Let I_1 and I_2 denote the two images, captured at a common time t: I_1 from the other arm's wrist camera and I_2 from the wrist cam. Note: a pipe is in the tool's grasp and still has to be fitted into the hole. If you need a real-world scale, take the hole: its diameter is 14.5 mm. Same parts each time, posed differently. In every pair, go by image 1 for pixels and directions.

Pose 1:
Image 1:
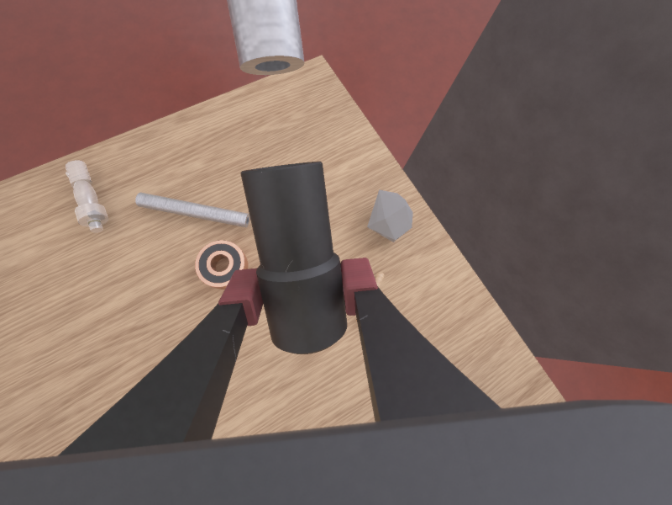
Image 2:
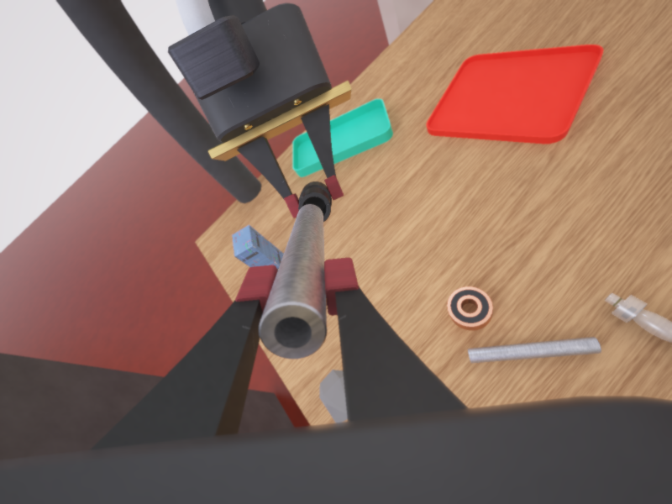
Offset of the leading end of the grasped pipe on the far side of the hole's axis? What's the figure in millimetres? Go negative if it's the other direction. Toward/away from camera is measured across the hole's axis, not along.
-0.9

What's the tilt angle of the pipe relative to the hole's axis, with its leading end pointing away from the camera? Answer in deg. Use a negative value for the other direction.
0.0

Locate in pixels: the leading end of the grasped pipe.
(272, 66)

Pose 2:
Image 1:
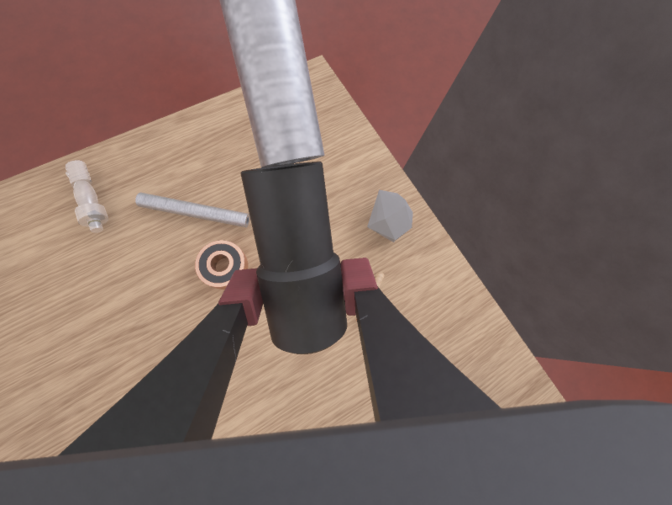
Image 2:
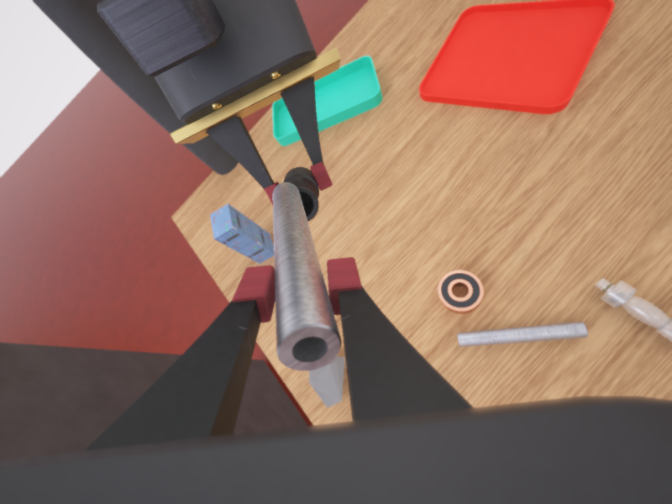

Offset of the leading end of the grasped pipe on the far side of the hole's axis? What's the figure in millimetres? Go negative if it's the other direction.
-8.8

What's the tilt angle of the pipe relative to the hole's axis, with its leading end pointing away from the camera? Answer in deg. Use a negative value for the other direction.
-4.7

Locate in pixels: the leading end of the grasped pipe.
(293, 161)

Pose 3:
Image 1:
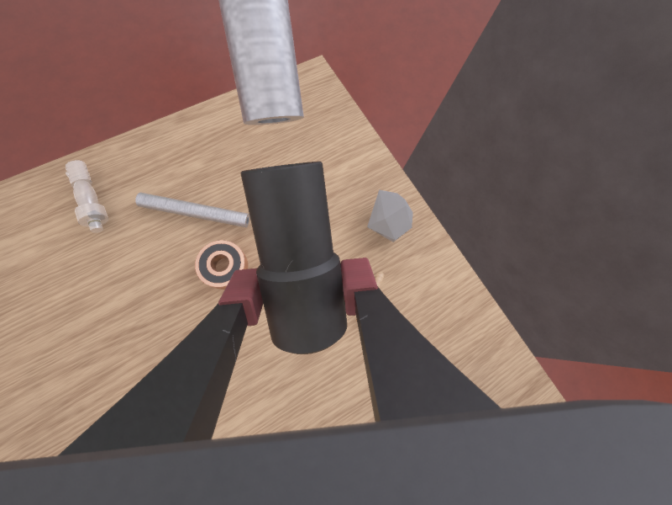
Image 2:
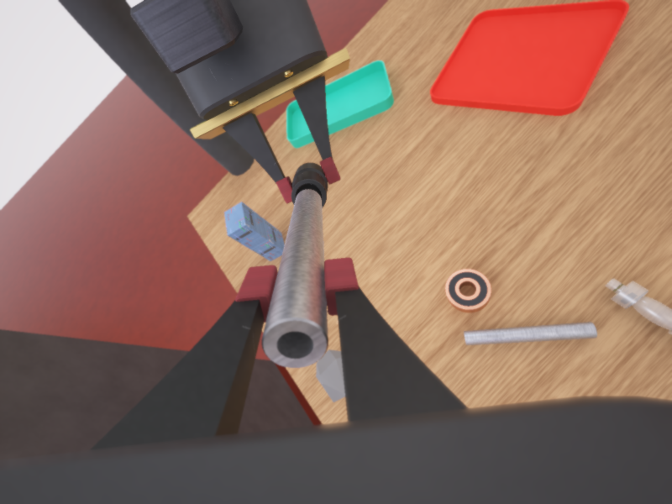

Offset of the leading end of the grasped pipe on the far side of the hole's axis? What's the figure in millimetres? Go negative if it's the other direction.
0.0

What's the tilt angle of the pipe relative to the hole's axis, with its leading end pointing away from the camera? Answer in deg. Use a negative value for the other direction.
0.0

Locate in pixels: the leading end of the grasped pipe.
(274, 120)

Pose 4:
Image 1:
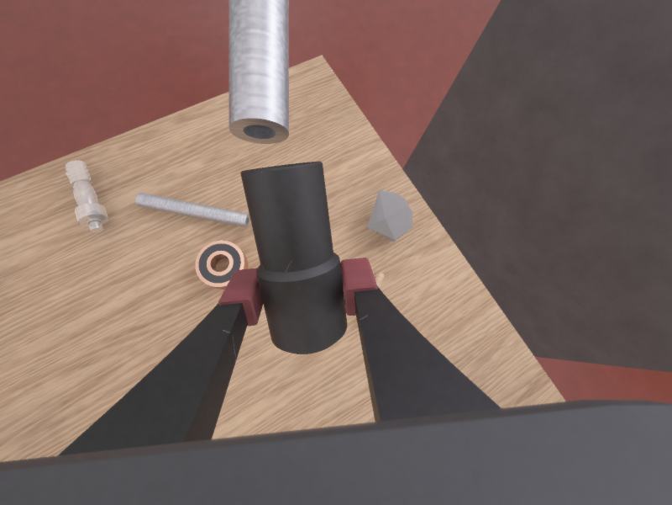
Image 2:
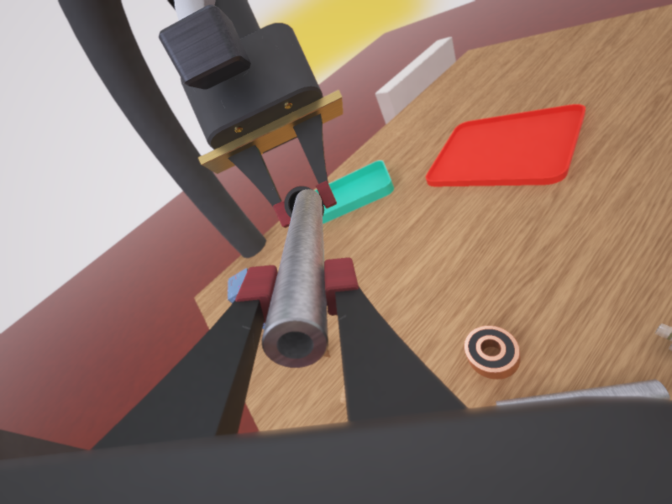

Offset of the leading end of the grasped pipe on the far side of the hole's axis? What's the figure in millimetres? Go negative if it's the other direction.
2.2

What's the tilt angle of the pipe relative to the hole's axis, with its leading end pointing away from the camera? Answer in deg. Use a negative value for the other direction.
-19.5

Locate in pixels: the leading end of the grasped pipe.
(259, 132)

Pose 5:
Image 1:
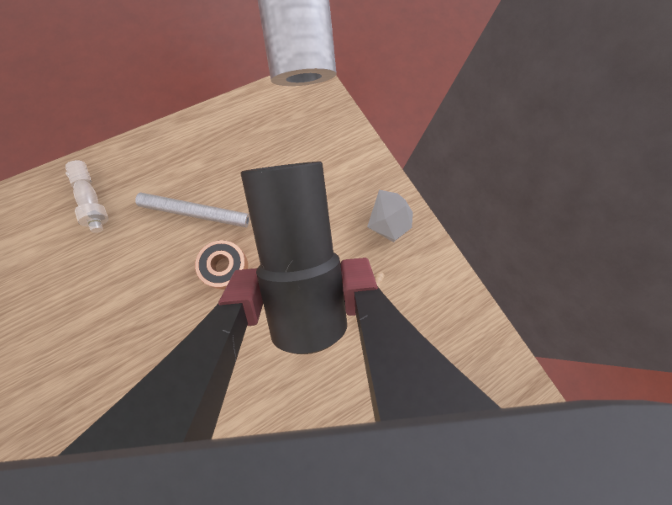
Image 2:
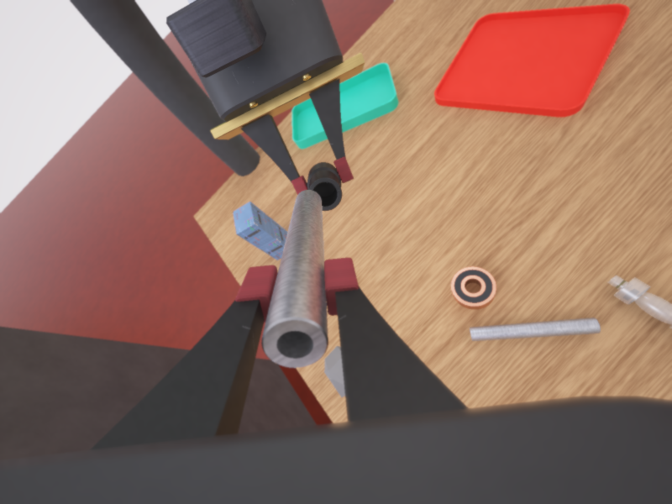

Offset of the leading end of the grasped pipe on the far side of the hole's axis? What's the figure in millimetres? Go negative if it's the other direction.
-4.9

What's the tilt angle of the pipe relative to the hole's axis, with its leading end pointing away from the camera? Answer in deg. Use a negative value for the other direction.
0.0

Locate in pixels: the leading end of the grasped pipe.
(303, 78)
